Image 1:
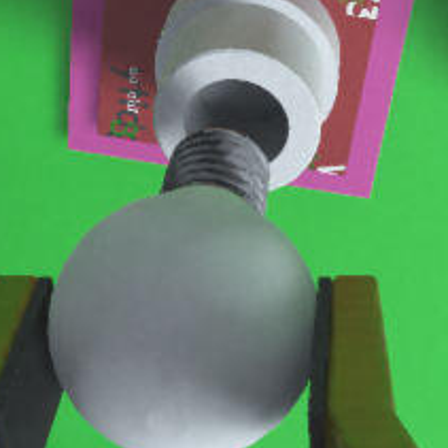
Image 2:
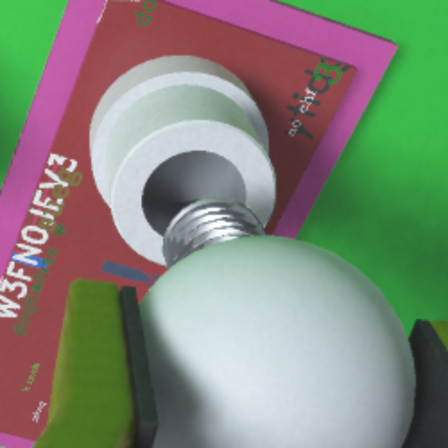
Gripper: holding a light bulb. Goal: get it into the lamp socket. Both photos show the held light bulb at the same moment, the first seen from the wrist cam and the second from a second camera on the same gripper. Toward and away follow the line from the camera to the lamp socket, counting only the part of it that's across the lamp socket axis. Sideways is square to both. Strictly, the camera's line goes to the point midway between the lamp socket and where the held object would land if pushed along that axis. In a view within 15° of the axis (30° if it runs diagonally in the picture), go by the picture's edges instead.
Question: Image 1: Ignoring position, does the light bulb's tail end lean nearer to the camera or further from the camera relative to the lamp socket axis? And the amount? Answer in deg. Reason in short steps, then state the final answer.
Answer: If it were straight, the light bulb would be seen about 34° from end-on
It's seen about 35° from end-on
Its tail end leans 35 - 34 = 1° further from the camera, so its leading end points nearer to the camera
Answer: 1° further
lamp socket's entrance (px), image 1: (236, 126)
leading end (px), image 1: (219, 169)
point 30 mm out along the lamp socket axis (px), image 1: (210, 251)
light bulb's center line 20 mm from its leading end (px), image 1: (200, 261)
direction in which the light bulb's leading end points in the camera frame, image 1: [0.00, -0.63, 0.78]
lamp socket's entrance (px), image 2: (193, 198)
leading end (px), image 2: (212, 241)
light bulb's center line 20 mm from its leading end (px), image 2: (240, 319)
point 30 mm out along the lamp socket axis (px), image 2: (229, 309)
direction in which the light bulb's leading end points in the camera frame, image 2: [0.00, -0.47, 0.88]
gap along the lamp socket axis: 12.0 mm
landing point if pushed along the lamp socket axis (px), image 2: (199, 201)
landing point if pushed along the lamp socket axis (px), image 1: (229, 123)

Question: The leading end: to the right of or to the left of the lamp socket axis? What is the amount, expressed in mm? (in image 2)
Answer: 0.6 mm right

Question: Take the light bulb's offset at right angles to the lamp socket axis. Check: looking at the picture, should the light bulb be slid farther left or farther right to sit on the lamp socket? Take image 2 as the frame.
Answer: Farther left

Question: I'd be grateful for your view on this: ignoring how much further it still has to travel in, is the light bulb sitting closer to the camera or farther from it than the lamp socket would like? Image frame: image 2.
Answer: farther
